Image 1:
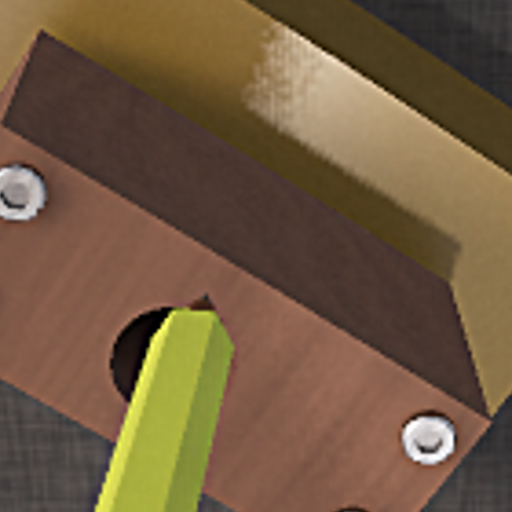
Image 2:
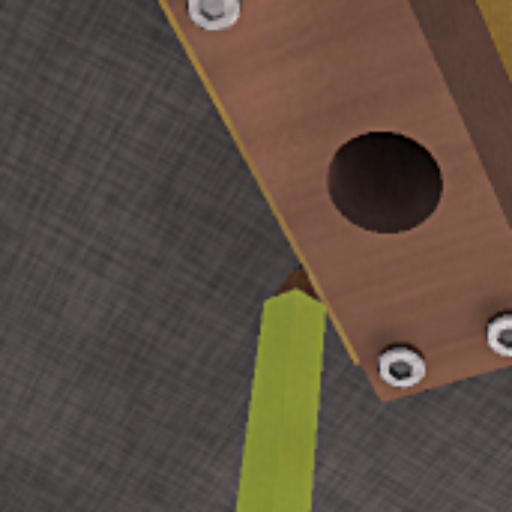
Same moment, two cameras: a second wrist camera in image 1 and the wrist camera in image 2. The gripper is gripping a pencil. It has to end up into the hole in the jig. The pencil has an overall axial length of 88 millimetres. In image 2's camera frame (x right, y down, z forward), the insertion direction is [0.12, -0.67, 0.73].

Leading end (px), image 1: (205, 298)
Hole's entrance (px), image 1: (173, 364)
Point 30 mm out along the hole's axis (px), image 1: (164, 496)
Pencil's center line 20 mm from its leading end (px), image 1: (182, 381)
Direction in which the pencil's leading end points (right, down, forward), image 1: [0.09, -0.50, 0.86]
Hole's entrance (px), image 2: (384, 183)
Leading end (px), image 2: (299, 265)
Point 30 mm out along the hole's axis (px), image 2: (355, 310)
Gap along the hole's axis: 8 mm
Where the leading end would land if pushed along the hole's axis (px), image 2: (309, 233)
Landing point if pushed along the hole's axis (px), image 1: (206, 269)
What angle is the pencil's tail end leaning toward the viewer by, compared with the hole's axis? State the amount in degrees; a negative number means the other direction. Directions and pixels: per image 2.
-1
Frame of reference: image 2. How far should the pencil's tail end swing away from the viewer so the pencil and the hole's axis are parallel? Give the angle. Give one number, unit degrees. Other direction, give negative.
-1
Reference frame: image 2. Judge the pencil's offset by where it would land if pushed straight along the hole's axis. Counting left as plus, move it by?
-8 mm
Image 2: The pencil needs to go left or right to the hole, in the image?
Right
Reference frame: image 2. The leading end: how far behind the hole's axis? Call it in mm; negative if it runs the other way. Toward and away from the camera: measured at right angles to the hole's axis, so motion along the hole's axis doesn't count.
10
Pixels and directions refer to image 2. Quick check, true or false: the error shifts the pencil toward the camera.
False
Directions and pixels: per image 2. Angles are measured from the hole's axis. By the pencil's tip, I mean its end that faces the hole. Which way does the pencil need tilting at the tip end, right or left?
Right
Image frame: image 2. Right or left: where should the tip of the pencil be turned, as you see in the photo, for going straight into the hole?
right
